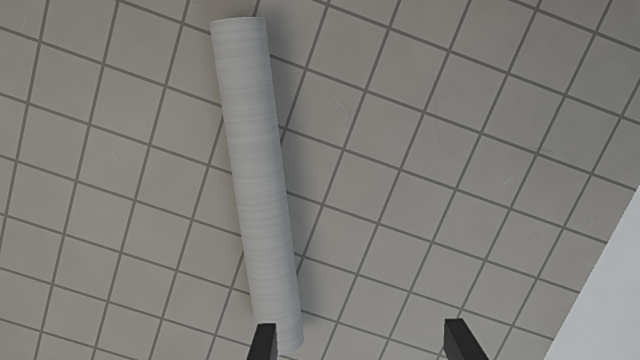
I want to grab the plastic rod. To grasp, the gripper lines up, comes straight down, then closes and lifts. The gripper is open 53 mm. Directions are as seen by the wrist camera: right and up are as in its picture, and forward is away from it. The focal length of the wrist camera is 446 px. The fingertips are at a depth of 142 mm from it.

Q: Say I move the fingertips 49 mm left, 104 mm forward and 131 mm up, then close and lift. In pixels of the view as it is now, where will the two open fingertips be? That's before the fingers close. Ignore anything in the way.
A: (205, 33) and (301, 30)

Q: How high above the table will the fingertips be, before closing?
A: 12 mm

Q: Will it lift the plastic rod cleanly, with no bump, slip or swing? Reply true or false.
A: true
